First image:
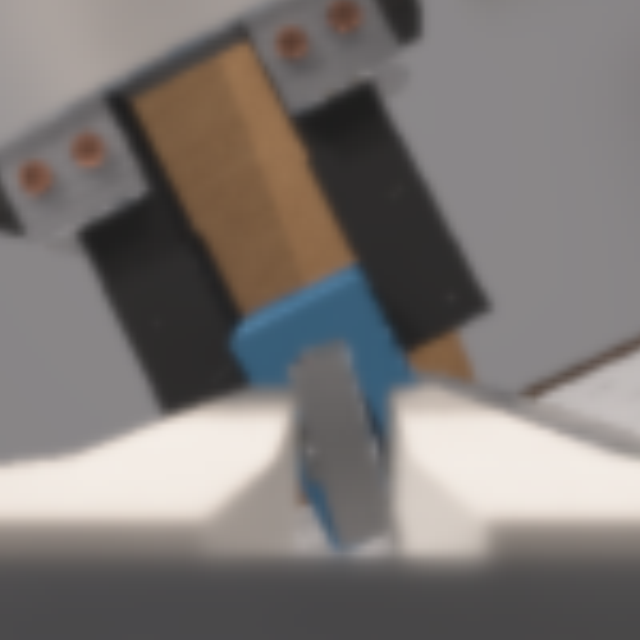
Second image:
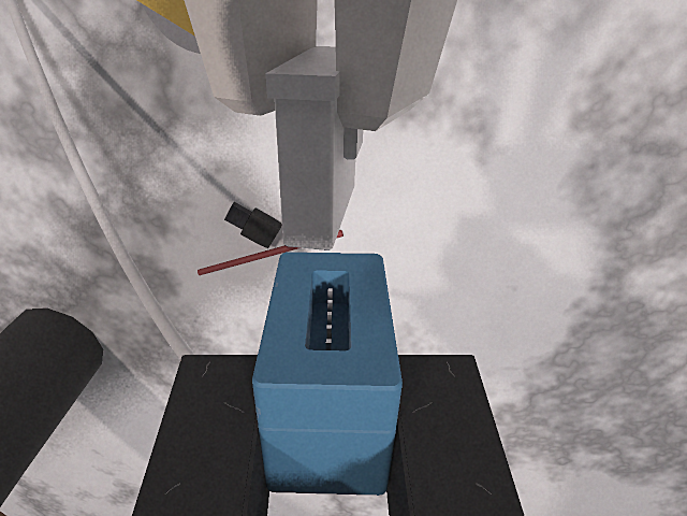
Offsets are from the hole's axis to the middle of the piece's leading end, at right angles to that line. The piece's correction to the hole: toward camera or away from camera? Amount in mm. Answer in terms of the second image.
Away from camera, 2.5 mm.
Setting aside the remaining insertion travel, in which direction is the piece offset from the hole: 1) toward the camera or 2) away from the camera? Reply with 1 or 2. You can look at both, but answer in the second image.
1
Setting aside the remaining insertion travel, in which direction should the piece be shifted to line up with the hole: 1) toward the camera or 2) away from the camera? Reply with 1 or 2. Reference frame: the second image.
2
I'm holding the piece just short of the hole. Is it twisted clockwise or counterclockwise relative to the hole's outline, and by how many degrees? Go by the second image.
Clockwise, 9 degrees.
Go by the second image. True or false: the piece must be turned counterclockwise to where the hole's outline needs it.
True
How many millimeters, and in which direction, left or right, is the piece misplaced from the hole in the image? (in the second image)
0.9 mm, left
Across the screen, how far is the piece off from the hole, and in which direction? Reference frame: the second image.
0.9 mm to the left
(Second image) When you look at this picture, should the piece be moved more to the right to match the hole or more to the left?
right
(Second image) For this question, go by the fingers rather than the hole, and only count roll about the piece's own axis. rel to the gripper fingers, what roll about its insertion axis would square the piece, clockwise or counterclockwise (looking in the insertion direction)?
clockwise
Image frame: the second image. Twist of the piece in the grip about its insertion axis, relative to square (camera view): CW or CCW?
CCW
